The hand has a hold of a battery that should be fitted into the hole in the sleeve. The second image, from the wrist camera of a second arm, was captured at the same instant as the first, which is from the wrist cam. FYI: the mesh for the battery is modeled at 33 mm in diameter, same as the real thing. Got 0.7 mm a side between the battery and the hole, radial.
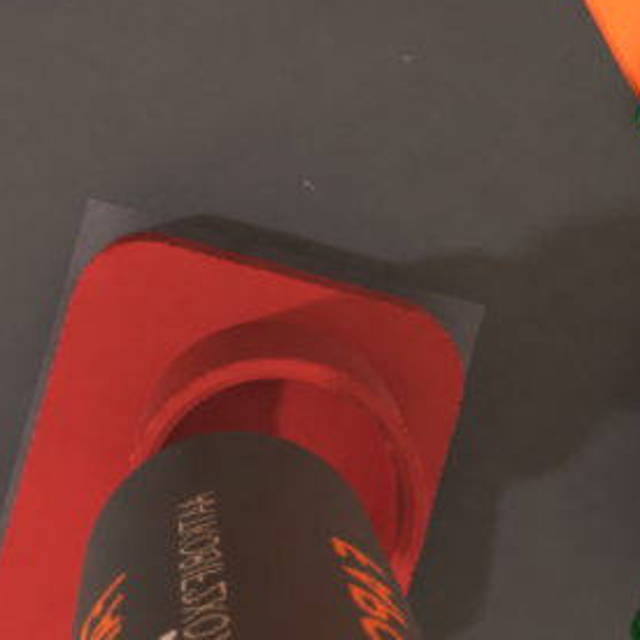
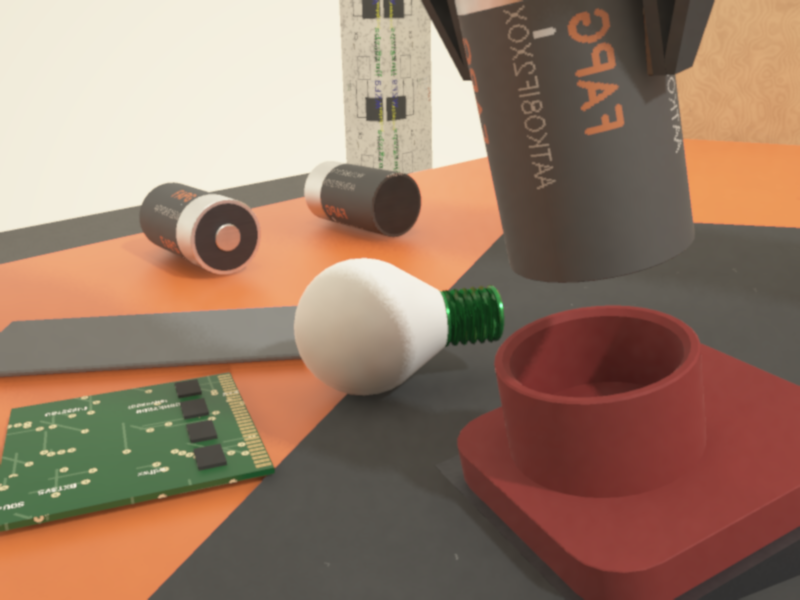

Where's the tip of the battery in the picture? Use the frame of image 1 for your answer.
(231, 577)

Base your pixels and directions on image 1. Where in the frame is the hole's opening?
(275, 510)

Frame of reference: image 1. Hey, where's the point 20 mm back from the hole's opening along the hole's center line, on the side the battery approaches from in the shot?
(282, 580)

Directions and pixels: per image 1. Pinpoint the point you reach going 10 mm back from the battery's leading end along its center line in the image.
(238, 622)

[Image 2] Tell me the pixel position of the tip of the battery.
(599, 248)

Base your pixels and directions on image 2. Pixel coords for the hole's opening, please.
(593, 348)

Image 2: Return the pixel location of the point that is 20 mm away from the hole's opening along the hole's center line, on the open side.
(582, 256)

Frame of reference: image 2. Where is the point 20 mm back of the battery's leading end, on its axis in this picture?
(581, 141)

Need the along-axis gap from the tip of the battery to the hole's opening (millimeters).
23.2

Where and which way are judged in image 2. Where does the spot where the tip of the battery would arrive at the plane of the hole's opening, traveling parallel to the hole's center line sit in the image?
(612, 359)

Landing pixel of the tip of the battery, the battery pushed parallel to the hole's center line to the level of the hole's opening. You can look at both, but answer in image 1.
(231, 495)

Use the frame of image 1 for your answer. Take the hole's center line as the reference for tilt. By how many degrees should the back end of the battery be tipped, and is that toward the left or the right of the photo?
4°, toward the left.

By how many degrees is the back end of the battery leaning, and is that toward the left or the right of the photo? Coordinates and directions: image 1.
4°, toward the right.

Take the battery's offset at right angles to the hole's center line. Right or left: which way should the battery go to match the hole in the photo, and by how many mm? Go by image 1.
Right, 5.7 mm

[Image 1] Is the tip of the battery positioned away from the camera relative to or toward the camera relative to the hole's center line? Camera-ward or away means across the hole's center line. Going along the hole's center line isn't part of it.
Toward

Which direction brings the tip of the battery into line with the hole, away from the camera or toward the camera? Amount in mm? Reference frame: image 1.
2.3 mm away

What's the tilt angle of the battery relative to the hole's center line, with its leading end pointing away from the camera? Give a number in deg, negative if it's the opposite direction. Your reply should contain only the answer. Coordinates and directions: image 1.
0

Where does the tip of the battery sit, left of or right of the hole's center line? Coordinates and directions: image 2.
Right

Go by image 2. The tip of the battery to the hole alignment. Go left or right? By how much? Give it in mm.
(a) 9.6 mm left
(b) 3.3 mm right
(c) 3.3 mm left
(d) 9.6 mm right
c

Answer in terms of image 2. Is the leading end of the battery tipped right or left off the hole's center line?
Right

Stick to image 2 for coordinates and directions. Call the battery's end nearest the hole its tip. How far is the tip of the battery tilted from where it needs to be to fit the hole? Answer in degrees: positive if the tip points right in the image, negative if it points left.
+3°
